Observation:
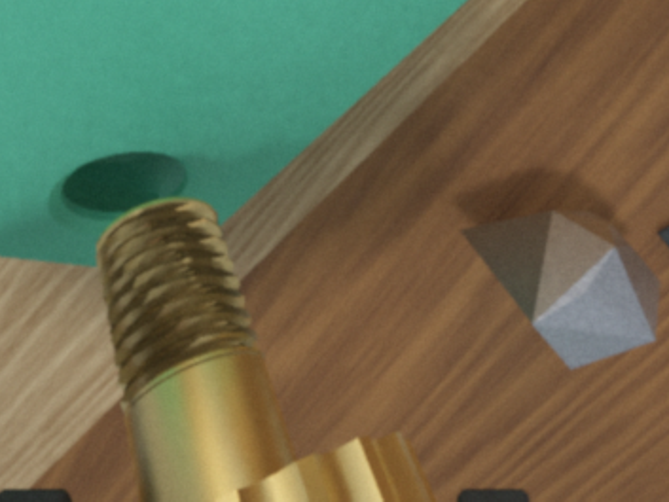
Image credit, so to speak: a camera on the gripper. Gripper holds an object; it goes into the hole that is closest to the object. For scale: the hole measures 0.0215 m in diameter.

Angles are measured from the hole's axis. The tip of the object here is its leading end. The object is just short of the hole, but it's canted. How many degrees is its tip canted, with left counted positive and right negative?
+6°

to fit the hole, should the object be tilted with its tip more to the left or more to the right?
right

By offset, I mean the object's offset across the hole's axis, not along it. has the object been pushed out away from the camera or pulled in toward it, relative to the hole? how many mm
pulled in toward the camera, 5 mm

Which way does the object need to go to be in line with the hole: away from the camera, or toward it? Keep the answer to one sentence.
It needs to go away from the camera.

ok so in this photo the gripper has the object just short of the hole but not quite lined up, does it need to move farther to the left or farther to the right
farther to the left
